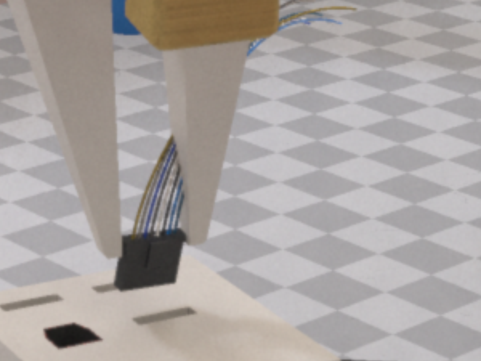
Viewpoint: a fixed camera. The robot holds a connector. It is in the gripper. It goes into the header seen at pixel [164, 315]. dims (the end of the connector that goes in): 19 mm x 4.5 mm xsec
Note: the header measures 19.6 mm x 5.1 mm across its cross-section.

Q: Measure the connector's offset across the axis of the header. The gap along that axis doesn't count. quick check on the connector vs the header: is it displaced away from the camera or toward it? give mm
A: away from the camera, 6.5 mm
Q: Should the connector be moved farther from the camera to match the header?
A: No
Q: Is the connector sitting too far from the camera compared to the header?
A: Yes
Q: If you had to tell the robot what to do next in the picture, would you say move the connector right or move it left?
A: I'd say move it right.
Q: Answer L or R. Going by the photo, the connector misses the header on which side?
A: L
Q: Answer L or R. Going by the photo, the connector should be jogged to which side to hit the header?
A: R
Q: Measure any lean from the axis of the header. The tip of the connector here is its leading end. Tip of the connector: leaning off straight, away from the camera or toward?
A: Away
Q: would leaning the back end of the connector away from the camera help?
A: yes
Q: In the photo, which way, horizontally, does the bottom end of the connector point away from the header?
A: Left
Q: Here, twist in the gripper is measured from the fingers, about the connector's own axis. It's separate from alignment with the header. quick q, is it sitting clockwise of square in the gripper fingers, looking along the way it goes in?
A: no
